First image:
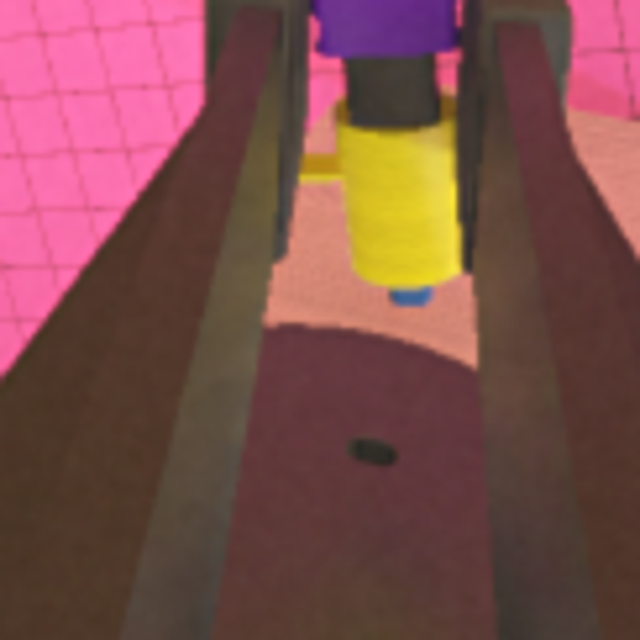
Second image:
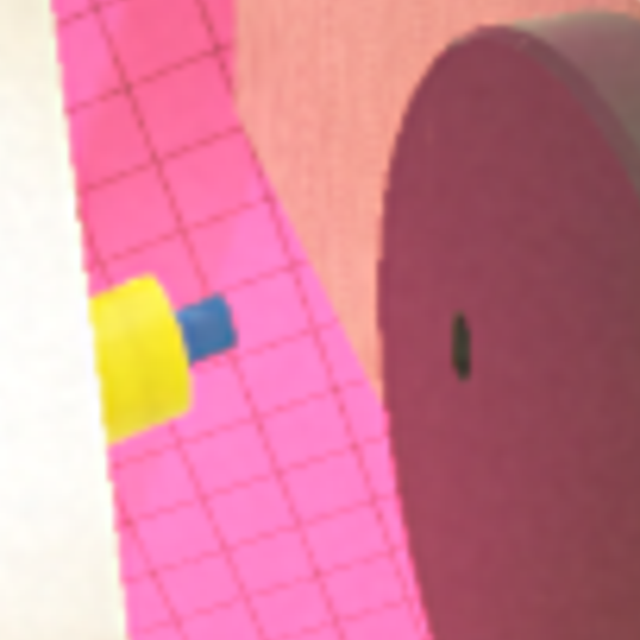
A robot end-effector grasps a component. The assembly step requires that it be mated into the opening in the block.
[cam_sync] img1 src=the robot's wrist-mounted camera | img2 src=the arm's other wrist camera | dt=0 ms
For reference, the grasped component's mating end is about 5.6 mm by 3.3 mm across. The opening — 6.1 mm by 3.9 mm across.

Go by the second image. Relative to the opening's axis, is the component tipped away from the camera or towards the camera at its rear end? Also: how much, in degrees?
15 degrees towards

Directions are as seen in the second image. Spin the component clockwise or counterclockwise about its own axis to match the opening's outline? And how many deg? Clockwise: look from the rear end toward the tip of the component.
Can't tell exactly from this view: somewhere between 22 degrees clockwise and 13 degrees counterclockwise. I'd look again from closer, or from another side.

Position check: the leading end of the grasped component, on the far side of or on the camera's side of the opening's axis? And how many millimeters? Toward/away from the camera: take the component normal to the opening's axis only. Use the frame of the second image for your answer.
4 mm to the far side

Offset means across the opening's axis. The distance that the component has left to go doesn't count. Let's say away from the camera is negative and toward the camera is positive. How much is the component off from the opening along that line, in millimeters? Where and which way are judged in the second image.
-4 mm

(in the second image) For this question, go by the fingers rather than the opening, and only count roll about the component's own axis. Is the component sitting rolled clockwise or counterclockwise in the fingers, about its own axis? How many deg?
Unclear from this view: probably between 28 degrees clockwise and 7 degrees counterclockwise. A closer look or another angle would help.
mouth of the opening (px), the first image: [372, 451]
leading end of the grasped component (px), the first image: [411, 295]
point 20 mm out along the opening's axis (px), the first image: [382, 308]
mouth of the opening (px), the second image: [461, 347]
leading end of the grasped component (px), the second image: [226, 320]
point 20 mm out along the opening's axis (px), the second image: [224, 379]
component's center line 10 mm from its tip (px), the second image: [128, 360]
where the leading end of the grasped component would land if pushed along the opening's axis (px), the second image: [438, 290]
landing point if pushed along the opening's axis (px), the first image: [400, 423]

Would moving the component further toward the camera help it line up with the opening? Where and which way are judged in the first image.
Yes
